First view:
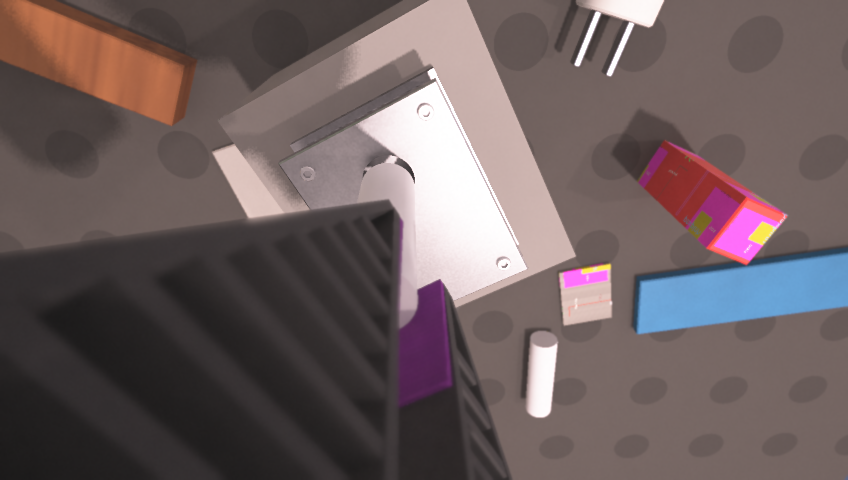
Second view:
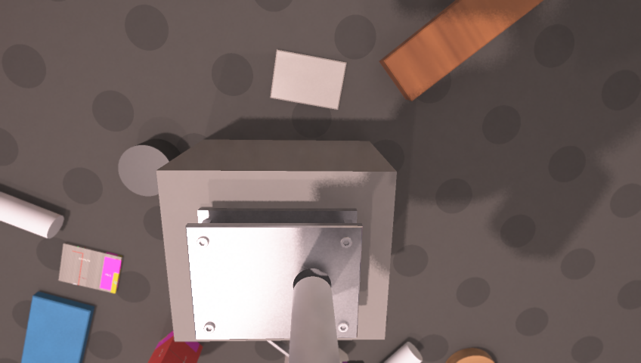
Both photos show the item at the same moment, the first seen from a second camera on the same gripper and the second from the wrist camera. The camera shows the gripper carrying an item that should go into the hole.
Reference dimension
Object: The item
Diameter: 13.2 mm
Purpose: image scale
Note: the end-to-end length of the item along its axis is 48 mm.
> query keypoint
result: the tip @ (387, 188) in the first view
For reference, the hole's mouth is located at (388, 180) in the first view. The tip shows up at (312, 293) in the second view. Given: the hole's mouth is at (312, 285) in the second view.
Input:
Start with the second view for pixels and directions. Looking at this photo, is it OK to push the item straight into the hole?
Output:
Yes. It's lined up and straight, so push it straight in.
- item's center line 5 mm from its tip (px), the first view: (387, 196)
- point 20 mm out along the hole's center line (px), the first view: (385, 214)
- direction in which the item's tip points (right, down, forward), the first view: [-0.03, -0.48, 0.88]
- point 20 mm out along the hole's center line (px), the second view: (313, 321)
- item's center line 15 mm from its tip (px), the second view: (313, 321)
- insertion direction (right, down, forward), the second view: [-0.03, -0.28, 0.96]
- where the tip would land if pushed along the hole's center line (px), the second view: (312, 285)
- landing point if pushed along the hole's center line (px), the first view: (388, 180)
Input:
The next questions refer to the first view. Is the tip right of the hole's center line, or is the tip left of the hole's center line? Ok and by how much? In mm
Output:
0 mm
